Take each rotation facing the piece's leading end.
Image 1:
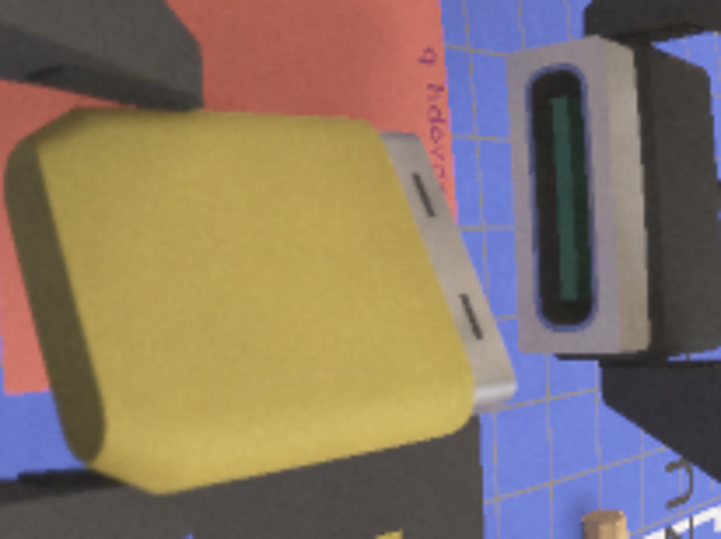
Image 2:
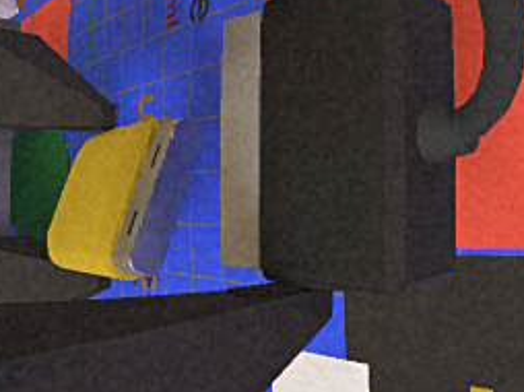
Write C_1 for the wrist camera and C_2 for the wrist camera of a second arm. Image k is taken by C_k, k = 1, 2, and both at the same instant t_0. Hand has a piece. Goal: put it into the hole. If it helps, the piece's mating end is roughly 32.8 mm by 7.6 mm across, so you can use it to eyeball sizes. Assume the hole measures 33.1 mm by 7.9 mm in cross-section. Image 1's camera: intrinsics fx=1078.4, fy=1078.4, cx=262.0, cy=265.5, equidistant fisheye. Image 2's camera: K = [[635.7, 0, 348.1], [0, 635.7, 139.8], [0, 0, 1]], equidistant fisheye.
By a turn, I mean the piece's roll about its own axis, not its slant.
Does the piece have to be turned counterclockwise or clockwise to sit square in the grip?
Counterclockwise
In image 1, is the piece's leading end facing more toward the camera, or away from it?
Away
